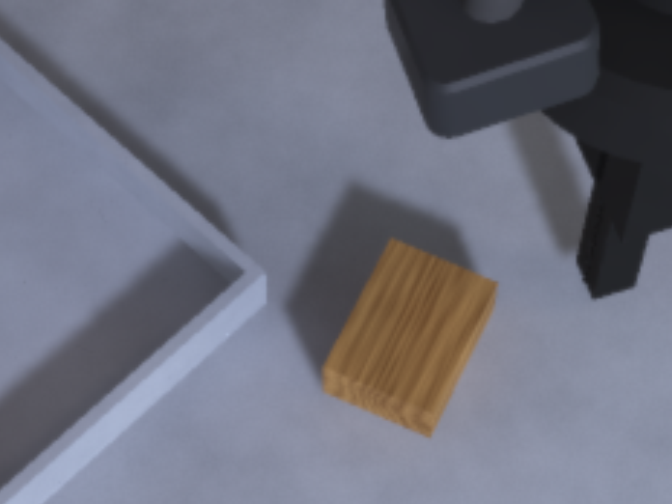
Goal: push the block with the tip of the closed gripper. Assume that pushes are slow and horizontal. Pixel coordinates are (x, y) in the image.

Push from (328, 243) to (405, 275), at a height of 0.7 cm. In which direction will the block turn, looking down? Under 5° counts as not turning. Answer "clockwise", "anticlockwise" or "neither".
clockwise
